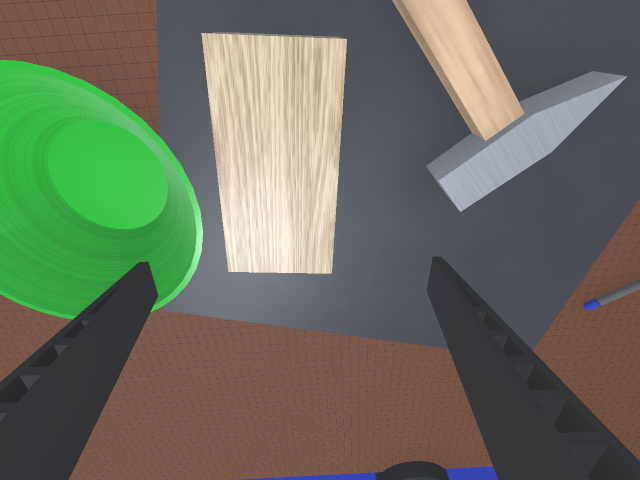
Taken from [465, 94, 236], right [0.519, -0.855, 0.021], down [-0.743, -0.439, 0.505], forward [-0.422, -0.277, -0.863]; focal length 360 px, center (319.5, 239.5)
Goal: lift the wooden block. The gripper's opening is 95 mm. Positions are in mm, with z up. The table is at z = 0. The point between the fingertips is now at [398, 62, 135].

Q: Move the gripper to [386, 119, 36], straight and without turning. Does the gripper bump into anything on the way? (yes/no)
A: yes

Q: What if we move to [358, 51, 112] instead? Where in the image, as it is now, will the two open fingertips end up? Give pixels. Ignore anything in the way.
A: [167, 320] and [377, 315]

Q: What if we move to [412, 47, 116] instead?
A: [221, 239] and [469, 235]

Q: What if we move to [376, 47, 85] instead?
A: [206, 262] and [396, 258]

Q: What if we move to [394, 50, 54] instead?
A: [228, 205] and [401, 202]

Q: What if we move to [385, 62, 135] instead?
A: [142, 303] and [407, 298]

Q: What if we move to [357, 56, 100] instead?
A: [166, 299] and [364, 295]

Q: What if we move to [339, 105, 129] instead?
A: [0, 330] and [244, 325]

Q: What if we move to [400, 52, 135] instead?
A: [183, 287] and [454, 282]
